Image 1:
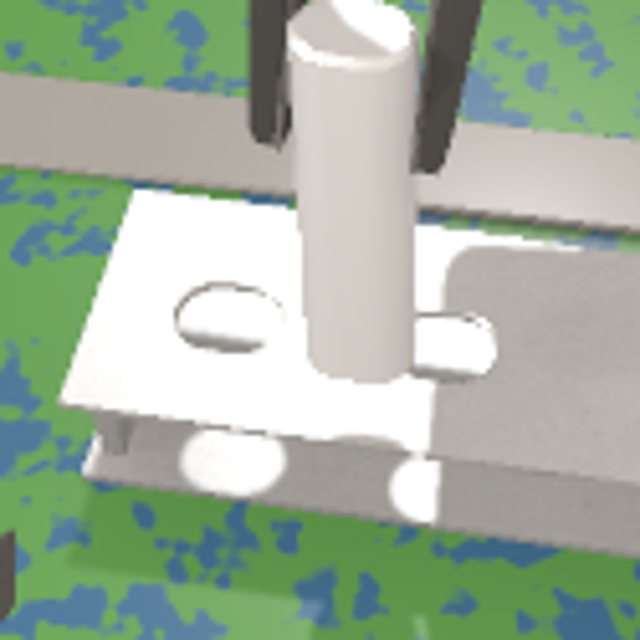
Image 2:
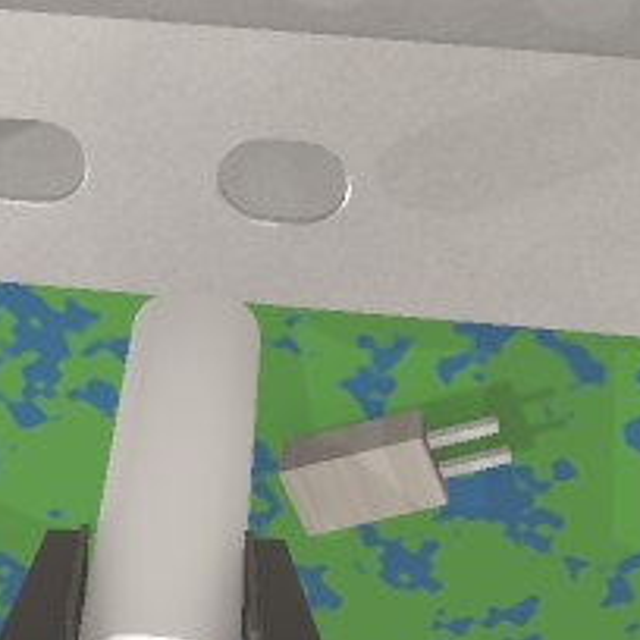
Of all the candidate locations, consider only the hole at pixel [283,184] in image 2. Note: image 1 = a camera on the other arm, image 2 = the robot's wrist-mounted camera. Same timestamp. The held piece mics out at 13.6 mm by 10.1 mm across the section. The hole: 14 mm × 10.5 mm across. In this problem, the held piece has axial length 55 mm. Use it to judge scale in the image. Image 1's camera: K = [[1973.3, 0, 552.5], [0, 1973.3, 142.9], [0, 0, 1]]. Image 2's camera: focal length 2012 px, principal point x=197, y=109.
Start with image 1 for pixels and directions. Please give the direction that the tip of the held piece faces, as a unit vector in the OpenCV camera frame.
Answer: [-0.06, 0.68, 0.73]
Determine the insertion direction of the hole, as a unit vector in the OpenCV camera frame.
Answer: [-0.02, 0.63, 0.77]
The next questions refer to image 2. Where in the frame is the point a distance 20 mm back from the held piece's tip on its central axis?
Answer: x=183, y=440
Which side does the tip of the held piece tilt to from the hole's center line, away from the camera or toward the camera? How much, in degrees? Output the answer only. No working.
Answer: 4° away
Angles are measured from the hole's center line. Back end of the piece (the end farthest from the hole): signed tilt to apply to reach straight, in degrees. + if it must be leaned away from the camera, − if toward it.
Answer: 4°
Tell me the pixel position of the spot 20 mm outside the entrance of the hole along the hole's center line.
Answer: x=272, y=290
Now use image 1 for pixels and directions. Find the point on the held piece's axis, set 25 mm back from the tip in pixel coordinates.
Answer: x=357, y=219
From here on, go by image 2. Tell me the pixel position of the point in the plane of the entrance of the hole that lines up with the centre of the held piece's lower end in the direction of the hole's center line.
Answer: x=207, y=261
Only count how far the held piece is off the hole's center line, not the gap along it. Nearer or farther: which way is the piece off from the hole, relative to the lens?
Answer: Farther
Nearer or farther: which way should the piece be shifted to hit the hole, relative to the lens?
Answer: Nearer
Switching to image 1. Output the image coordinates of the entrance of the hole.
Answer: x=442, y=345
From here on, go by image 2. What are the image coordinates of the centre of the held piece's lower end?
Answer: x=196, y=329
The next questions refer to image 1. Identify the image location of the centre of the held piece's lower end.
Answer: x=361, y=353
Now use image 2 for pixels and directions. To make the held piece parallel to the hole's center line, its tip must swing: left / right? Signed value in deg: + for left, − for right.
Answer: -1
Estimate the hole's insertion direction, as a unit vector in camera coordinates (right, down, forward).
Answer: [0.09, -0.50, 0.86]
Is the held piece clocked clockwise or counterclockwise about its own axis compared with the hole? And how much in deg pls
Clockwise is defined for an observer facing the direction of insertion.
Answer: 0°
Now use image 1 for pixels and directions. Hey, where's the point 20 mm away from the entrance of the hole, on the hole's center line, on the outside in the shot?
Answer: x=438, y=255
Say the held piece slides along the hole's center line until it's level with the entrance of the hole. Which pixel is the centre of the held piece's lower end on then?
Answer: x=366, y=409
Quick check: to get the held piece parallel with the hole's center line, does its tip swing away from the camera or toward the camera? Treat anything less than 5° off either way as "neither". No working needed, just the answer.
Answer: neither
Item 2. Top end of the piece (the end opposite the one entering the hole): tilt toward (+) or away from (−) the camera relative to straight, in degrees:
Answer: -4°
